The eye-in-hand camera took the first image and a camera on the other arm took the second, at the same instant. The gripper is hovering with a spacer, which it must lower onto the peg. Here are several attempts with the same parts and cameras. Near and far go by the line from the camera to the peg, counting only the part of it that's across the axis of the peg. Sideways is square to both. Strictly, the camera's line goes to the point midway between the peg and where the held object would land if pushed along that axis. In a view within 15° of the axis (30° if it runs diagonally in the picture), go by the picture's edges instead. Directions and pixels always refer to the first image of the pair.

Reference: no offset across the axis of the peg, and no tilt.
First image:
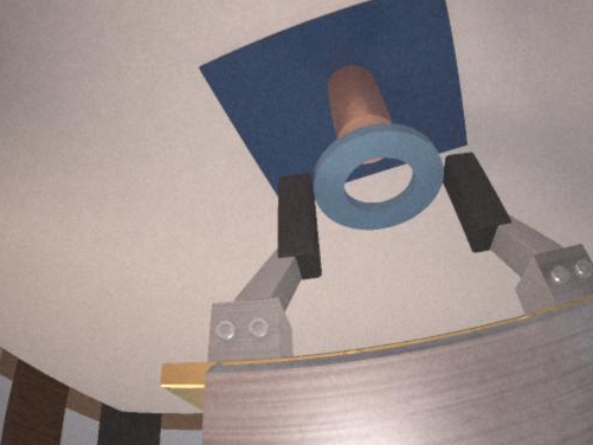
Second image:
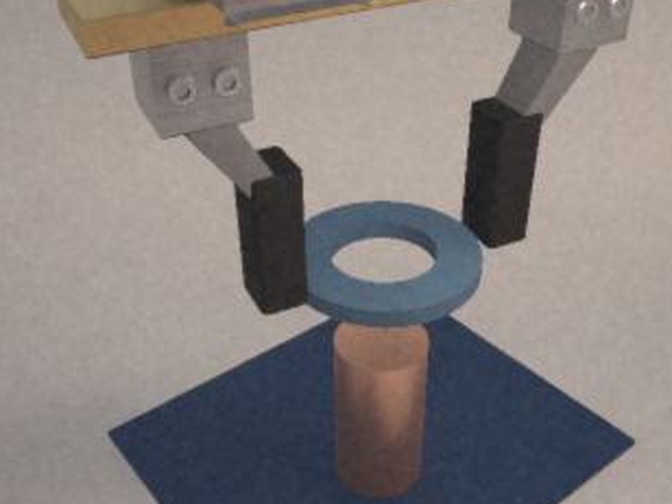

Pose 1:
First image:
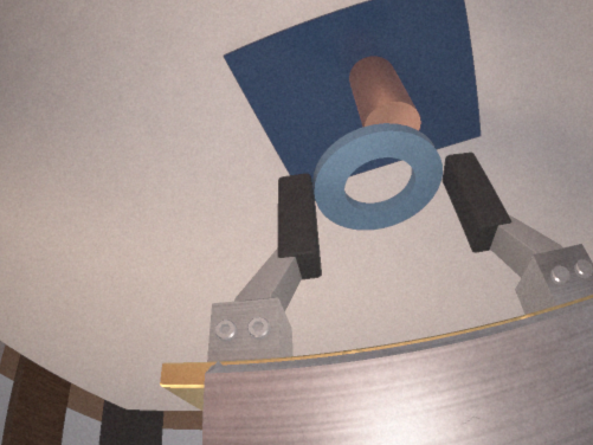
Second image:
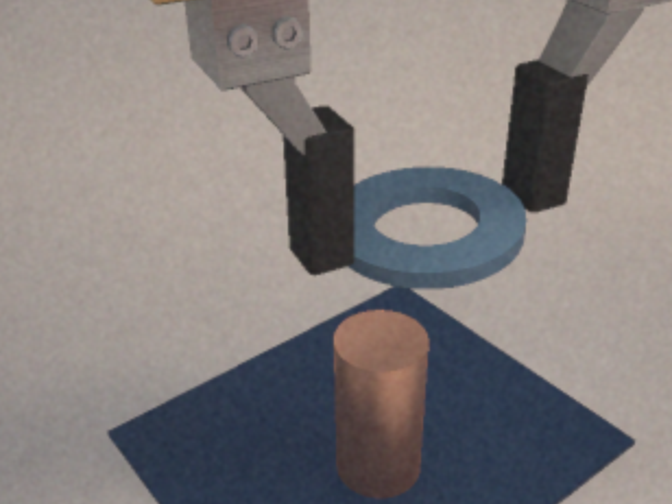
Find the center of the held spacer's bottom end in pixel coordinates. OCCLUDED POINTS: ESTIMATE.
(377,177)
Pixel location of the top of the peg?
(392,126)
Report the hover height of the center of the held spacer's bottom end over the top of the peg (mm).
28.4

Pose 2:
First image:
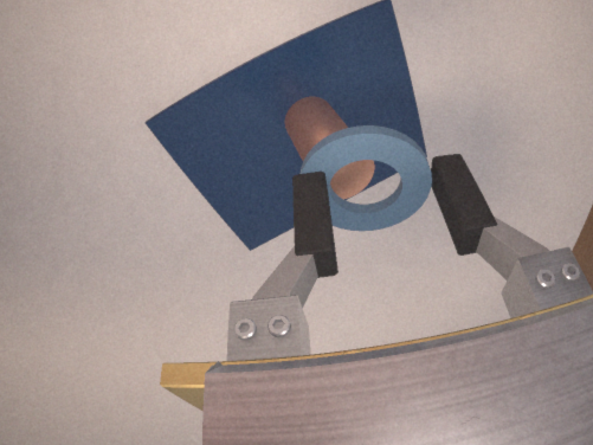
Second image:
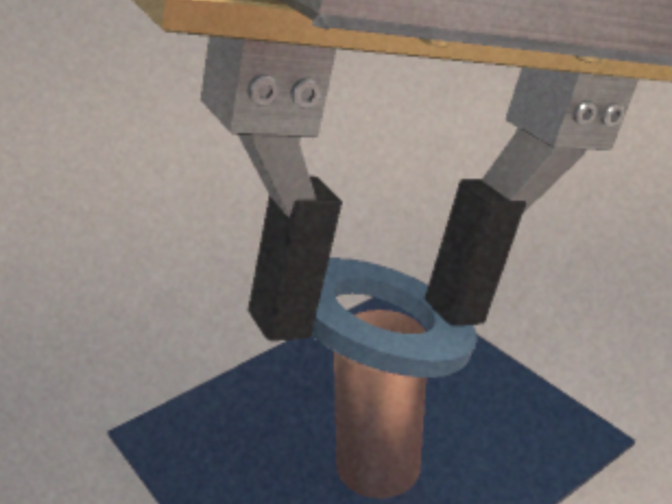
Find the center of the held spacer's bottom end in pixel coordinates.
(365,179)
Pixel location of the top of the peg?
(345,175)
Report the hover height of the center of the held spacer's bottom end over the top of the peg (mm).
10.7

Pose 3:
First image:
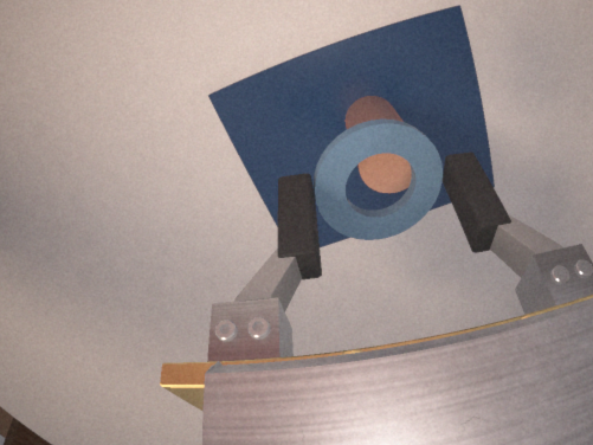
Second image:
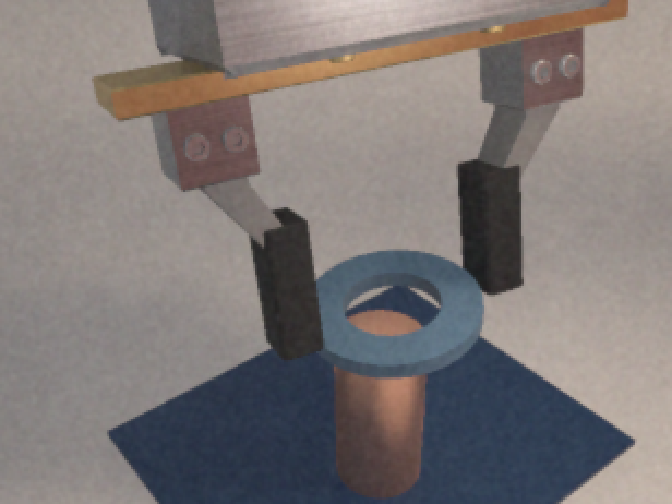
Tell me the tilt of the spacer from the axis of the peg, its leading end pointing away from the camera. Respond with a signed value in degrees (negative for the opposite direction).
-2
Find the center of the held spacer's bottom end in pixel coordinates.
(377,180)
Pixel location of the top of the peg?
(392,164)
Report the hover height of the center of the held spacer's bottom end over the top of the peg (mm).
2.1

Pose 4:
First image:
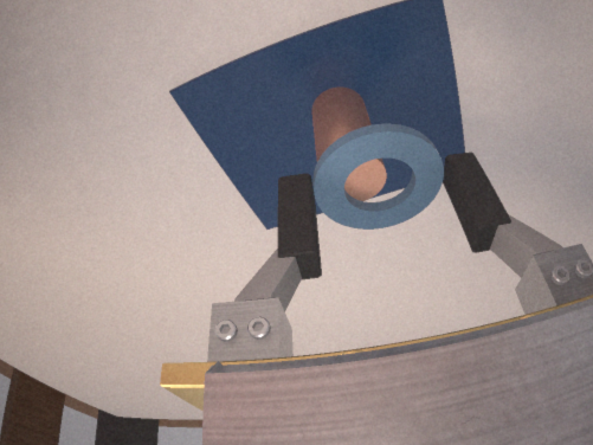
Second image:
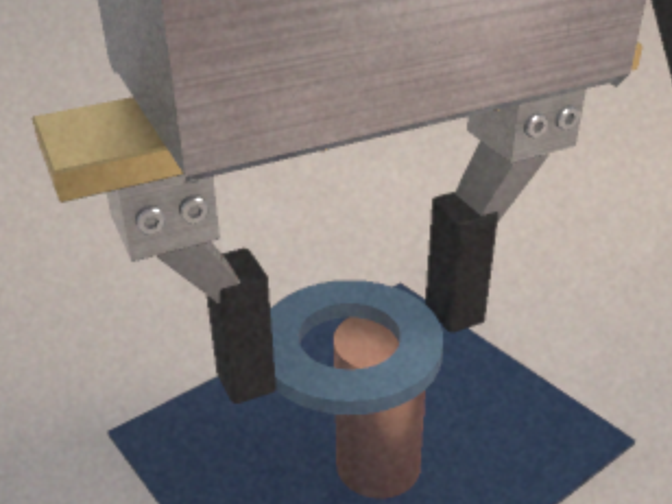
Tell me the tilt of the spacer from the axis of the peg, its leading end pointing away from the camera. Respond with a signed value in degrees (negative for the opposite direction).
0
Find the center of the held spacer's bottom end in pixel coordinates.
(377,177)
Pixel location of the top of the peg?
(353,180)
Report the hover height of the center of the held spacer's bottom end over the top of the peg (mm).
0.1

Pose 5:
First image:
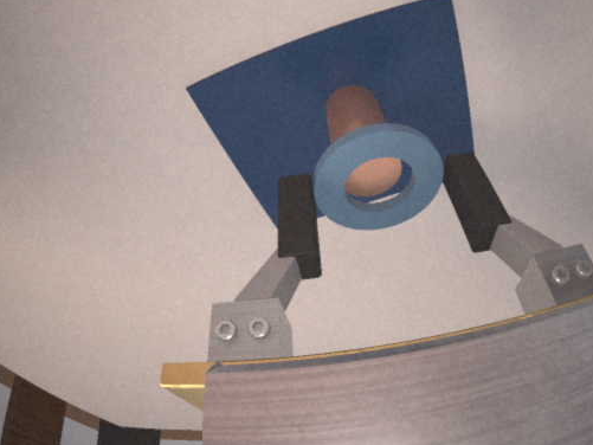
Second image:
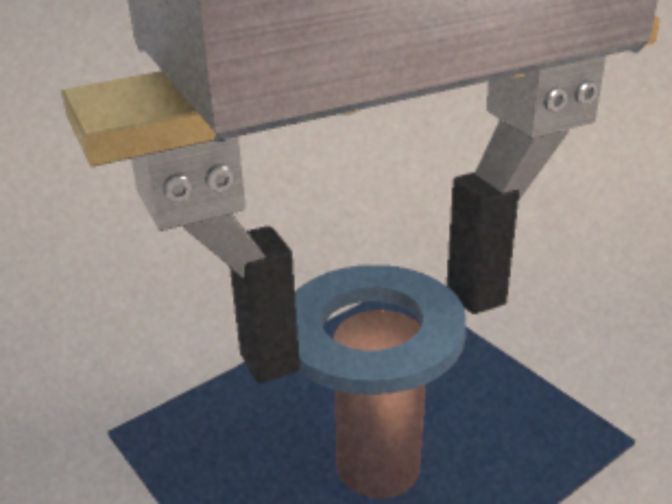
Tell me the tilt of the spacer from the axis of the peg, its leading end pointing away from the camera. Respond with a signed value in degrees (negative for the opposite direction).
-2
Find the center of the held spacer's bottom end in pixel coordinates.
(377,177)
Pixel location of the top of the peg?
(369,172)
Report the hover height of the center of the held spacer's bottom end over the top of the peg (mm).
3.3
